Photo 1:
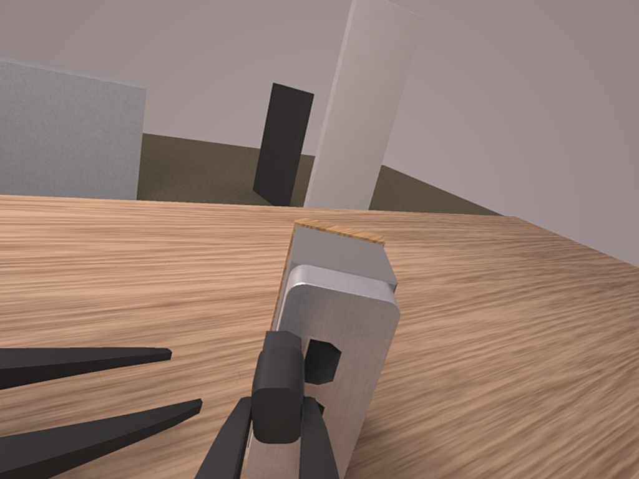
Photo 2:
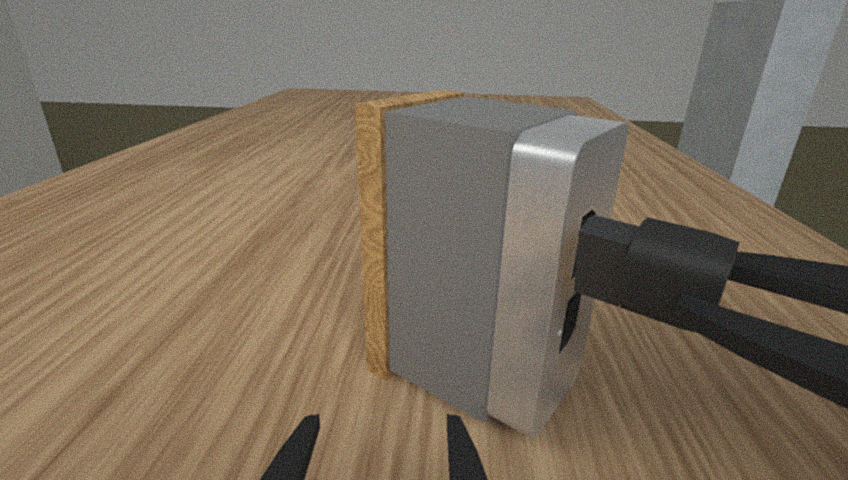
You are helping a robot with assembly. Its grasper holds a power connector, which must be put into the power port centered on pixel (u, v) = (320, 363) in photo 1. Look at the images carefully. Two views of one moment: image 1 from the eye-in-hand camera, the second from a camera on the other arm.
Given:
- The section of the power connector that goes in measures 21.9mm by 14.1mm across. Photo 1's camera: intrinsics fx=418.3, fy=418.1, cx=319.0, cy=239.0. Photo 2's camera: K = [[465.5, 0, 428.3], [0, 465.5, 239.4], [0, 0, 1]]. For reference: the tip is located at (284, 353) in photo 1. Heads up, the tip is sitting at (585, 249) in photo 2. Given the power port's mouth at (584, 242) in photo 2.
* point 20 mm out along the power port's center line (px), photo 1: (321, 395)
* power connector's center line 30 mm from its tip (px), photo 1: (277, 405)
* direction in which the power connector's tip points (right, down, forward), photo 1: [0.00, -0.34, 0.94]
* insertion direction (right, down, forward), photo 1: [-0.01, -0.34, 0.94]
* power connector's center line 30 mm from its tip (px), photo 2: (699, 282)
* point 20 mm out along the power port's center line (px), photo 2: (648, 260)
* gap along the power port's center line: 5.7 mm
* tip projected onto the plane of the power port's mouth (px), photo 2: (567, 243)
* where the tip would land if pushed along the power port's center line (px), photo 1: (285, 345)
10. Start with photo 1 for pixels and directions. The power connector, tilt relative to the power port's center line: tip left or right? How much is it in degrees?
0 degrees
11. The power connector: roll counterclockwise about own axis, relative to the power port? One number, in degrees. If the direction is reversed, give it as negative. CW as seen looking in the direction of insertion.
14
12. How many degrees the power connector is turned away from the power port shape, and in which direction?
14° counterclockwise
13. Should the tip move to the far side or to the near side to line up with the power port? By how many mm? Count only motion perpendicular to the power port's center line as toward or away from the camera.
far side, 8.6 mm
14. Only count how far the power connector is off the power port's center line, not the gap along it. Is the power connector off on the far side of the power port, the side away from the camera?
No
